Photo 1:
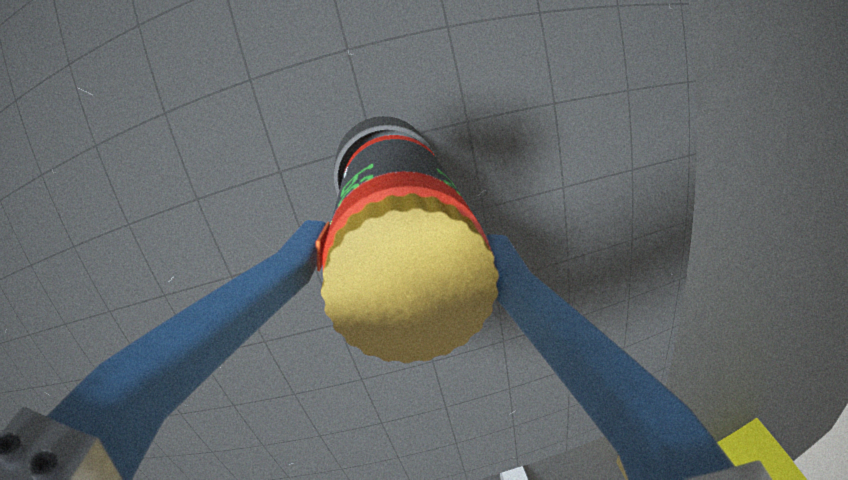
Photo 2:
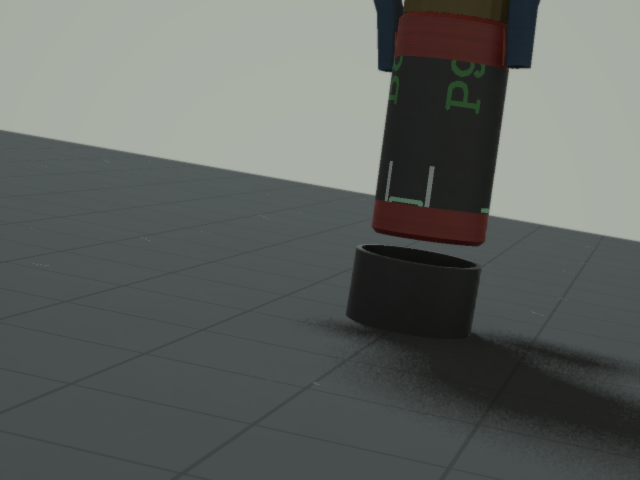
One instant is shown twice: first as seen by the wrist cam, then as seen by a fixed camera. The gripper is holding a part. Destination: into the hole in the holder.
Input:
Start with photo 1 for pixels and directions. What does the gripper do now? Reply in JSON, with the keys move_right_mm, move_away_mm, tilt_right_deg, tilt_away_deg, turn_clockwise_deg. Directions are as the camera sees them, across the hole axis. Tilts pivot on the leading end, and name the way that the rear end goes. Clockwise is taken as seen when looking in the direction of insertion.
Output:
{"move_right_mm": -2.4, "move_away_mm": -1.0, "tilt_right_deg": 2, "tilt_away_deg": 3, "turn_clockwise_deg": 0}
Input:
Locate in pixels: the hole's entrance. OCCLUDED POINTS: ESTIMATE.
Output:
(386, 177)
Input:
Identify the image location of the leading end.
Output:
(393, 183)
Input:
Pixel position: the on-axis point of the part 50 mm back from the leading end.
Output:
(399, 221)
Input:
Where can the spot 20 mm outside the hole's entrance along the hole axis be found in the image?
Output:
(390, 191)
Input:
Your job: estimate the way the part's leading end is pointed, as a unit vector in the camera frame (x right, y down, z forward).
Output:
[-0.10, -0.40, 0.91]
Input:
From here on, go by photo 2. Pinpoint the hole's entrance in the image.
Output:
(419, 256)
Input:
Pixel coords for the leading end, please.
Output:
(427, 238)
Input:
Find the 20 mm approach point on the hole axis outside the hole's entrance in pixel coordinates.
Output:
(427, 207)
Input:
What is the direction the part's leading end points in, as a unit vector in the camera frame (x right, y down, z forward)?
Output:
[-0.13, 0.99, 0.06]
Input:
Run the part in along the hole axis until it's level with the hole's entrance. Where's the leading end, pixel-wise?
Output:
(424, 257)
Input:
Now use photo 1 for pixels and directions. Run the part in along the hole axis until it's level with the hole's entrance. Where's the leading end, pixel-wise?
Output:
(392, 178)
